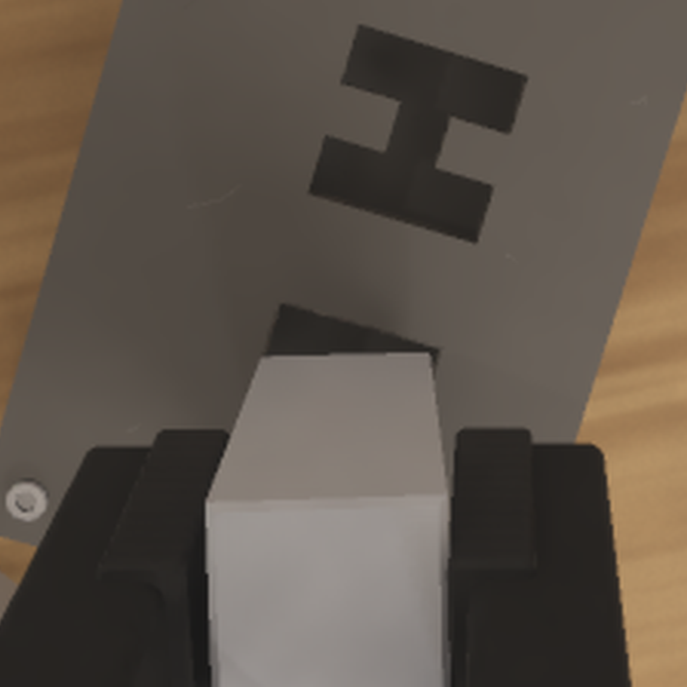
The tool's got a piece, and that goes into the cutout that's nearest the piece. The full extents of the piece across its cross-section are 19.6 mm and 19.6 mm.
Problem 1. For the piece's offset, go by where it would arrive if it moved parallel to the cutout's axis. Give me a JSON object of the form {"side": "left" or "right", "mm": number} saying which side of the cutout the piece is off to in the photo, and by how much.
{"side": "right", "mm": 1.5}
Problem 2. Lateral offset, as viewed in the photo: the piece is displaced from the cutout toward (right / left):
Right
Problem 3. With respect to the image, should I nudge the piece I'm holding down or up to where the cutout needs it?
up
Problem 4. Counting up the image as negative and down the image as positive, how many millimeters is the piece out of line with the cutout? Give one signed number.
+2.3 mm
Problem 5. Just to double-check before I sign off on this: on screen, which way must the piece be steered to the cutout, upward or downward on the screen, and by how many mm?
Upward, 2.3 mm
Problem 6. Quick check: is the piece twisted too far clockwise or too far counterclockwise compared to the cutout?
counterclockwise
